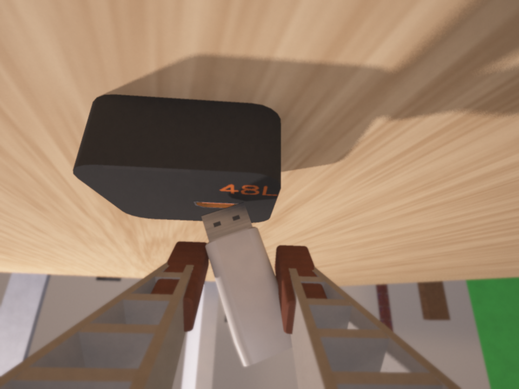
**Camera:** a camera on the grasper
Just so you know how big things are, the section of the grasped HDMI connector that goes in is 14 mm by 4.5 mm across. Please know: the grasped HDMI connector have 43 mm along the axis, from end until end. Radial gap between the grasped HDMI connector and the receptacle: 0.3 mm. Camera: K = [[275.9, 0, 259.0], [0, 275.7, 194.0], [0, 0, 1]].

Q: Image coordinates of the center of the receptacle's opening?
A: (217,205)
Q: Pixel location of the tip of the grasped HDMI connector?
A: (223,210)
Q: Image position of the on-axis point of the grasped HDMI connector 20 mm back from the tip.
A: (243,270)
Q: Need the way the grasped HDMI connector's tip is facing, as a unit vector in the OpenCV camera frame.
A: [-0.34, -0.89, 0.30]
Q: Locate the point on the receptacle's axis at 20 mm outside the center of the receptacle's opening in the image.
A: (212,264)
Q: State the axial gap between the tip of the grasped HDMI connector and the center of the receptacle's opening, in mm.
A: 4
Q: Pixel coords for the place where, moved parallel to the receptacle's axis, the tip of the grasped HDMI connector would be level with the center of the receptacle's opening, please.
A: (223,199)
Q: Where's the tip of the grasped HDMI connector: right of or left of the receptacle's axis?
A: Right
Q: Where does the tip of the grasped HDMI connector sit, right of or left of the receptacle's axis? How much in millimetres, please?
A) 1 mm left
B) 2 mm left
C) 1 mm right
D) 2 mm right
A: D
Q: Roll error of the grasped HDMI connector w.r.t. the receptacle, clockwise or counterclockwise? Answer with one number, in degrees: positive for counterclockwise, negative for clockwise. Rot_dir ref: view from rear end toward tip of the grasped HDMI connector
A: 0
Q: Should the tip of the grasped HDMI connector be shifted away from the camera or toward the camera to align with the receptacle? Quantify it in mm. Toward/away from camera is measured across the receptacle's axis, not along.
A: 7 mm away
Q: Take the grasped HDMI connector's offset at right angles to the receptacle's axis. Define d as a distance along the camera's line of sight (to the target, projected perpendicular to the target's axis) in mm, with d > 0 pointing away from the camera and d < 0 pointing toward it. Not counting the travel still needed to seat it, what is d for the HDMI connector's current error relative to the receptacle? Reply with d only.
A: -7
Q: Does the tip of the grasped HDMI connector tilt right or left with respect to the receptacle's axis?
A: Left
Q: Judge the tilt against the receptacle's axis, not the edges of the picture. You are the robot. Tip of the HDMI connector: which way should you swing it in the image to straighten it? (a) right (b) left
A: a
